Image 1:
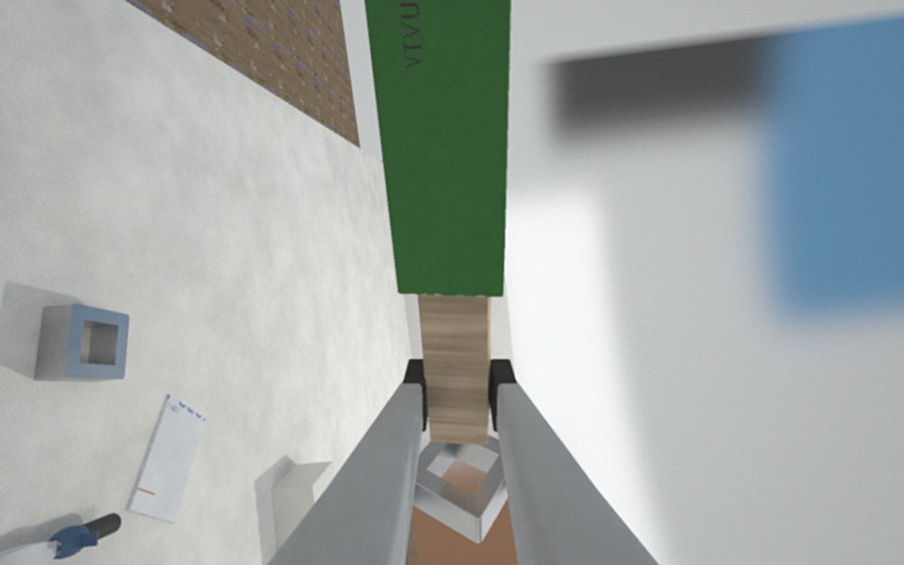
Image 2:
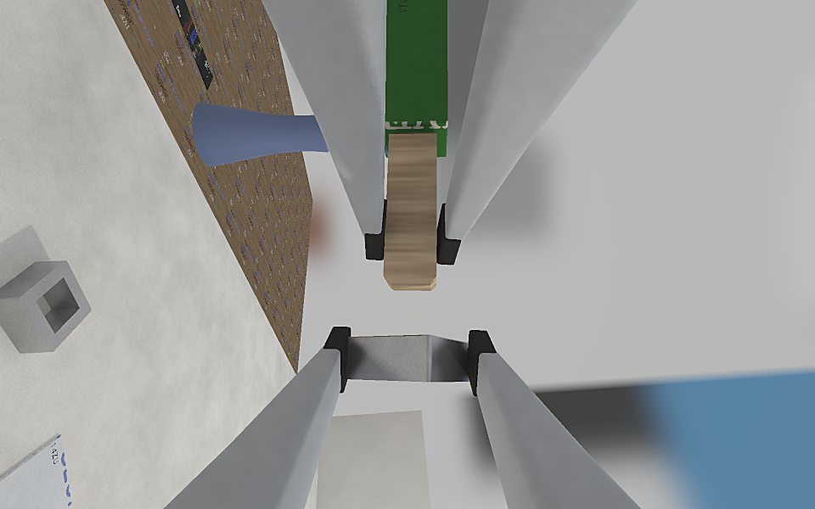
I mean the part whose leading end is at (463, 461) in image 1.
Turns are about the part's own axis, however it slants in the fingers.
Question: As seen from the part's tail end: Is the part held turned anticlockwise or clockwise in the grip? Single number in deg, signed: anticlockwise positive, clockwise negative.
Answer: 30
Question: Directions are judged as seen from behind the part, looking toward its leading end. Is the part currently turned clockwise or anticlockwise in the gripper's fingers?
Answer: Anticlockwise
